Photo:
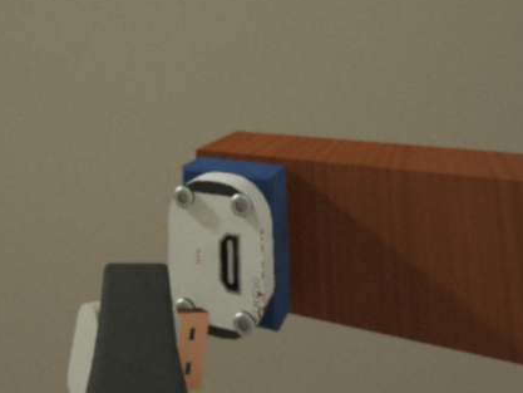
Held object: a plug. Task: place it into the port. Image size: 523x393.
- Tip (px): (199, 345)
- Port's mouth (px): (229, 262)
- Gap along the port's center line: 42.5 mm
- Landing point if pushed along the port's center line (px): (253, 274)

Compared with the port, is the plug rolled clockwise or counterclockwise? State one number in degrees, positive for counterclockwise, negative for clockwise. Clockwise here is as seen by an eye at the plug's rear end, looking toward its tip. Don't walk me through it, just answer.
-2.1

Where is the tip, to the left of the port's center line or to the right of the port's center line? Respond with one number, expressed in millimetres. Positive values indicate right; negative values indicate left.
7.0

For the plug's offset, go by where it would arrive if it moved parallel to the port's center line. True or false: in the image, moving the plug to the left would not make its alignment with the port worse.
True

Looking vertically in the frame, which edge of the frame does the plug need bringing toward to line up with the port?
The top edge

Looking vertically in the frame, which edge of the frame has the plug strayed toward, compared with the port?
The bottom edge

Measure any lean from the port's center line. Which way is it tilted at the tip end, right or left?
right

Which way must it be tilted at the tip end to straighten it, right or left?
left

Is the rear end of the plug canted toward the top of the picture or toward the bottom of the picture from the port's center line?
Up
